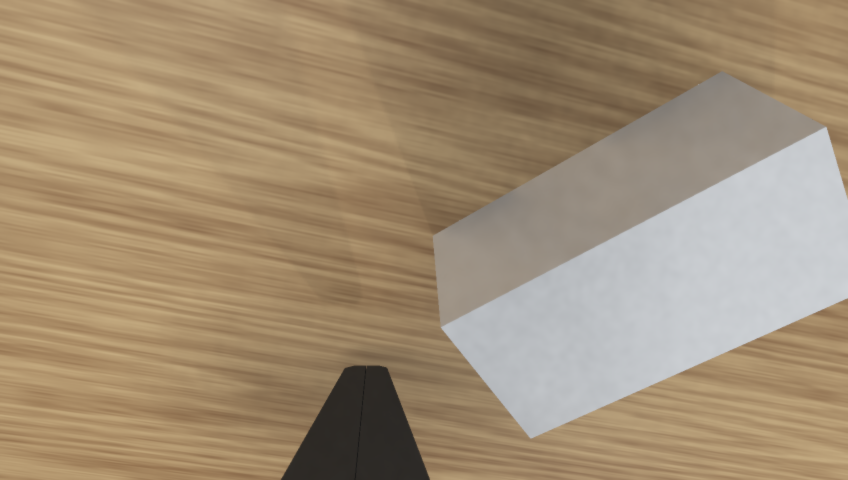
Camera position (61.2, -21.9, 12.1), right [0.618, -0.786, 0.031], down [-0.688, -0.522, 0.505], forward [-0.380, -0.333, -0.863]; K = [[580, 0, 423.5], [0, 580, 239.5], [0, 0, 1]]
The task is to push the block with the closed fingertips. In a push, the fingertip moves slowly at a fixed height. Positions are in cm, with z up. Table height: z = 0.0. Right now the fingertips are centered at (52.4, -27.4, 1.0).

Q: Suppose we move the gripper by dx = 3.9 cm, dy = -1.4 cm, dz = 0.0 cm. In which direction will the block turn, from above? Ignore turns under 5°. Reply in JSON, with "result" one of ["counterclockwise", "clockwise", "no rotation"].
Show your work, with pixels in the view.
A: The push goes from (366, 370) to (510, 297).
In the view, it goes mostly right.
The center of mass is at (624, 258). Projected to the push's height, it's at (613, 240).
The push's line passes through the center of mass.
Pushing right, through the center of mass, slides it with almost no turn.
Answer: {"result": "no rotation"}

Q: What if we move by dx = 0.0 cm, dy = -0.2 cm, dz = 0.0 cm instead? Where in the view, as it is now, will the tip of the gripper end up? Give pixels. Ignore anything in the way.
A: (372, 373)

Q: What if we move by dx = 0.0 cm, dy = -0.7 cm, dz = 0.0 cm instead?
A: (389, 383)

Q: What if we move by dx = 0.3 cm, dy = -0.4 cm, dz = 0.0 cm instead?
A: (384, 371)

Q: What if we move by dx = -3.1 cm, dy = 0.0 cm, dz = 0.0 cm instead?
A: (301, 438)

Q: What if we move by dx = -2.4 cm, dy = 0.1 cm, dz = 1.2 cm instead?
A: (303, 460)
